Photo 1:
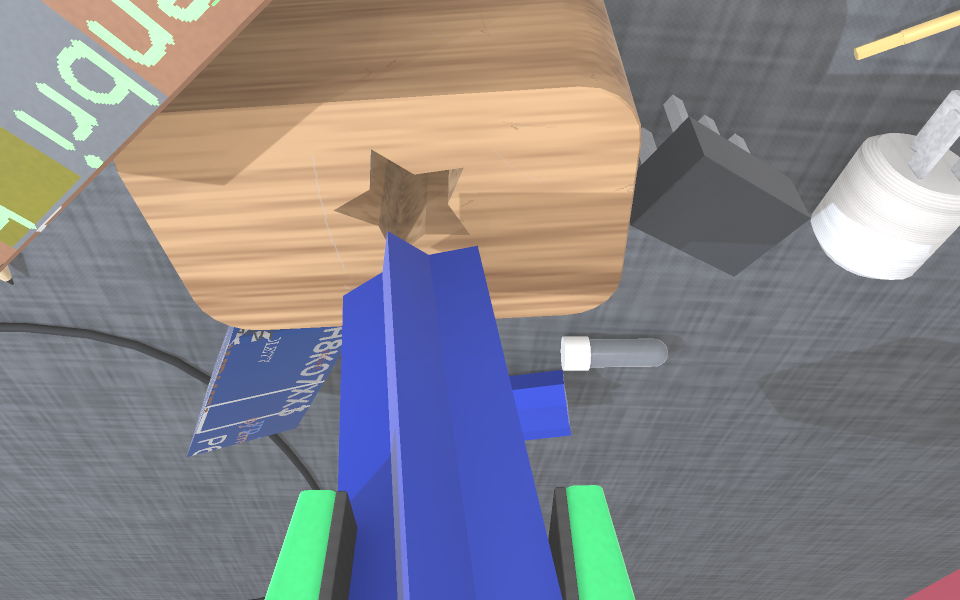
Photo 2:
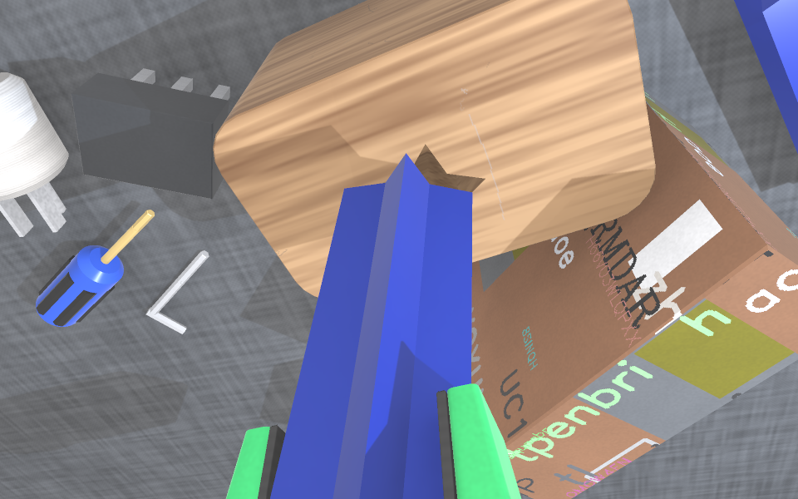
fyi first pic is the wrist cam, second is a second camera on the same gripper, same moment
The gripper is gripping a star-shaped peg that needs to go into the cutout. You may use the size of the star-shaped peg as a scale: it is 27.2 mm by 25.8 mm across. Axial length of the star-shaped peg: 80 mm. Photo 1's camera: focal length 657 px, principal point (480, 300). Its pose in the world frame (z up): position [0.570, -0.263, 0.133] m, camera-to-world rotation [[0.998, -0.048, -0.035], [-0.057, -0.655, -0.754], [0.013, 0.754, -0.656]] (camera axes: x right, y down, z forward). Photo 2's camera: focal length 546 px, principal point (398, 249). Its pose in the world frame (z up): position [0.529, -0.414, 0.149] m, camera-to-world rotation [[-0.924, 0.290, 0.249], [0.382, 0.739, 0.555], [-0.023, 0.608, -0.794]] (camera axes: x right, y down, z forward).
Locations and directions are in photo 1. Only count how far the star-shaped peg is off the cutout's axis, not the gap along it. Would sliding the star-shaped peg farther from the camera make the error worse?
Yes
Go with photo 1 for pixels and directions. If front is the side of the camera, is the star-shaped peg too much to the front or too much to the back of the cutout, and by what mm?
Too much to the back, 7.7 mm.
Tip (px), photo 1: (418, 287)
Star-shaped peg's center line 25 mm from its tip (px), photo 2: (397, 297)
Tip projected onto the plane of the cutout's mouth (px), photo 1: (422, 236)
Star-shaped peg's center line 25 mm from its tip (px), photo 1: (429, 384)
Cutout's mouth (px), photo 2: (428, 198)
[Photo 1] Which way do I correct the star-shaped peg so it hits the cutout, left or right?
left
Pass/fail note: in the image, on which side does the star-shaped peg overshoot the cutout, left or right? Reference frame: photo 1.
Right
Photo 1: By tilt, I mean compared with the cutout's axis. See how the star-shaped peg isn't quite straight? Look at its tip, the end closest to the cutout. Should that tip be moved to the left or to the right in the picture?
Right
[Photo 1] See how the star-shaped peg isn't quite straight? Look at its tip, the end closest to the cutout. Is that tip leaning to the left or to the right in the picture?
Left
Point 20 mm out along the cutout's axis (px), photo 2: (430, 247)
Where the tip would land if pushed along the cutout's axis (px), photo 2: (408, 173)
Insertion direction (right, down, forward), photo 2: [0.02, -0.61, 0.79]
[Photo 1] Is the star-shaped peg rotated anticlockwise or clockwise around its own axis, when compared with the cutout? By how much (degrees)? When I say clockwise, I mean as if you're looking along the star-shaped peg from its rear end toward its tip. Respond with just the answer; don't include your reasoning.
3 degrees clockwise
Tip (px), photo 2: (408, 205)
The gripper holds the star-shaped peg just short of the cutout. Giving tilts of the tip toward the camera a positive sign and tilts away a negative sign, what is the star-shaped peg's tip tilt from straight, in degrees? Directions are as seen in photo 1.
-10°
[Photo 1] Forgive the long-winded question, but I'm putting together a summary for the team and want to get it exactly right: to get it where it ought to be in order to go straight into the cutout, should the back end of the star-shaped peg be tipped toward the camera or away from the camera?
Away
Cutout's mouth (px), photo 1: (407, 206)
